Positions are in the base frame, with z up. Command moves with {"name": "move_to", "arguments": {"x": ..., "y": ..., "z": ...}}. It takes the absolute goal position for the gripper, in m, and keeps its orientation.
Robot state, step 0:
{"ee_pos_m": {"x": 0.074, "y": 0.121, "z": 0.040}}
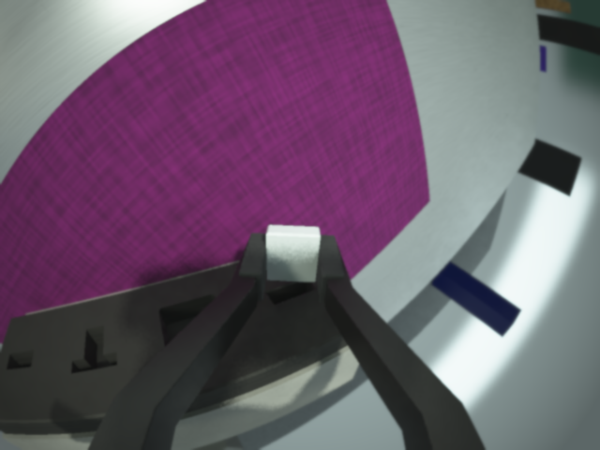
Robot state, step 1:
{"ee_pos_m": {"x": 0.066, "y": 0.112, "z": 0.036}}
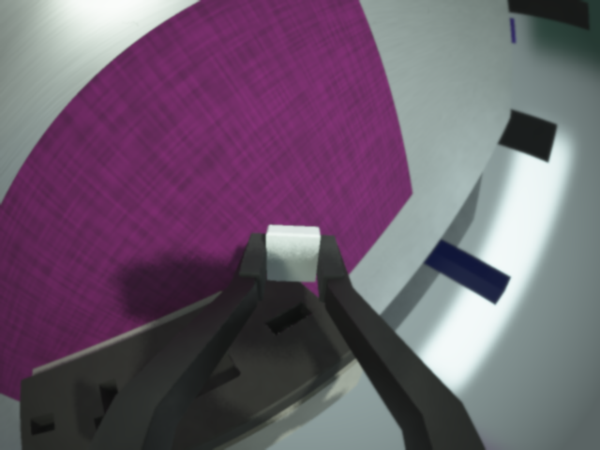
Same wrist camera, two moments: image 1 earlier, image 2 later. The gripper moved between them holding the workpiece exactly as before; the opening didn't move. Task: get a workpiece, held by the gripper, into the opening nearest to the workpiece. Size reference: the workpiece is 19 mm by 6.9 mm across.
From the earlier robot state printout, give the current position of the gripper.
{"x": 0.066, "y": 0.112, "z": 0.036}

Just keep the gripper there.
{"name": "move_to", "arguments": {"x": 0.066, "y": 0.112, "z": 0.036}}

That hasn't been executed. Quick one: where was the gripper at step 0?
{"x": 0.074, "y": 0.121, "z": 0.040}
